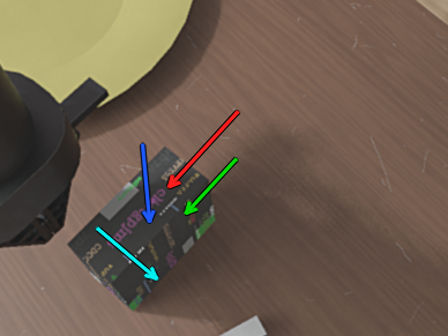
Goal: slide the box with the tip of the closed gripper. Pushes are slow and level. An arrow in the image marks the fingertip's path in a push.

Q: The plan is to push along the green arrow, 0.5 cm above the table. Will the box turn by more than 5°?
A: No.
